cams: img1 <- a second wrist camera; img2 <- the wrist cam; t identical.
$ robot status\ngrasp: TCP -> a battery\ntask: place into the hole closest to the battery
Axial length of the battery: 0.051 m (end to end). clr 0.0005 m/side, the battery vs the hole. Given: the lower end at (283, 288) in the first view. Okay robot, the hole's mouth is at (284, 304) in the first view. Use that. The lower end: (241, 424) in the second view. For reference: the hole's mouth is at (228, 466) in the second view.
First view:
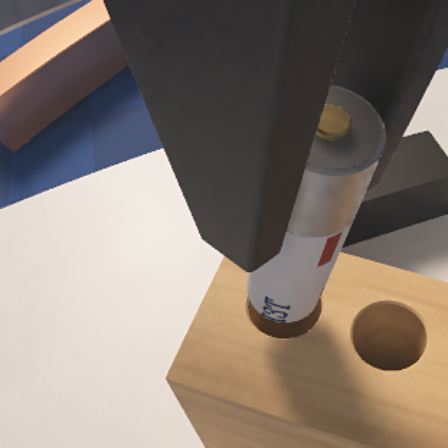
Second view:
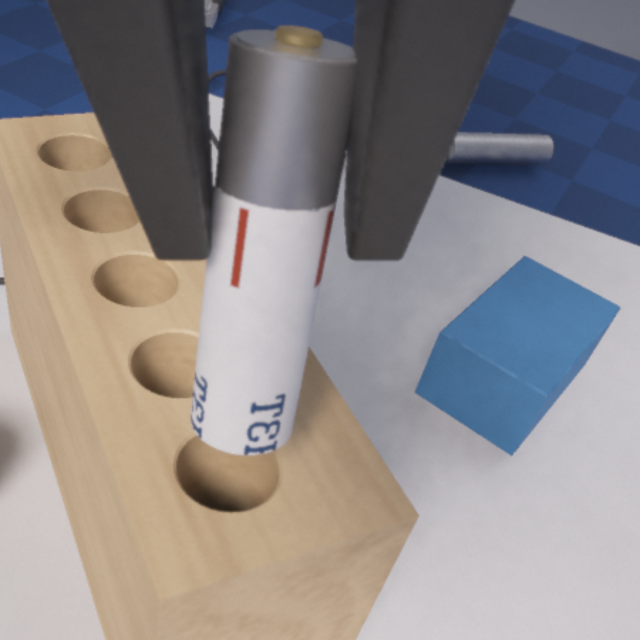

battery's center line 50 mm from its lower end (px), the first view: (329, 125)
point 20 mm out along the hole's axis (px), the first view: (279, 248)
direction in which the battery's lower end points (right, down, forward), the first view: [-0.11, 0.34, 0.93]
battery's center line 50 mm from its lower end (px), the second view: (297, 43)
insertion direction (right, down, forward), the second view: [-0.14, 0.70, 0.70]
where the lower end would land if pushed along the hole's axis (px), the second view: (234, 461)
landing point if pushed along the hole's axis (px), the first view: (285, 310)
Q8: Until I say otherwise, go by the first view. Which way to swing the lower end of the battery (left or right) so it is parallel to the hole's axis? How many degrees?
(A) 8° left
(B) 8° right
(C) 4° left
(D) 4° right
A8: B
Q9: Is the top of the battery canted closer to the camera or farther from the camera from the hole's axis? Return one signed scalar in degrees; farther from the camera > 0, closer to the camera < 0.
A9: -9
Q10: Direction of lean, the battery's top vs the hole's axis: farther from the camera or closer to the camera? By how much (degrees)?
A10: closer, 9°
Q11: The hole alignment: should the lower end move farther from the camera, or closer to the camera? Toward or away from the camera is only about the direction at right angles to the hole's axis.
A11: farther
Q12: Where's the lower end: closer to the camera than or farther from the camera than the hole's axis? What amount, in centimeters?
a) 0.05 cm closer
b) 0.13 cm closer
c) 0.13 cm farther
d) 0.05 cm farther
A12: b
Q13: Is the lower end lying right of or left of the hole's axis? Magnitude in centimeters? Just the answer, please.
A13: right, 0.01 cm
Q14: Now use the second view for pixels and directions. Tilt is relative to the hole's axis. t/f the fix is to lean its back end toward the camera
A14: true
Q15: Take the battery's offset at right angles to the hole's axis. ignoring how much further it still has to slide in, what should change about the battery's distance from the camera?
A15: make it closer
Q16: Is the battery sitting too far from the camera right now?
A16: Yes
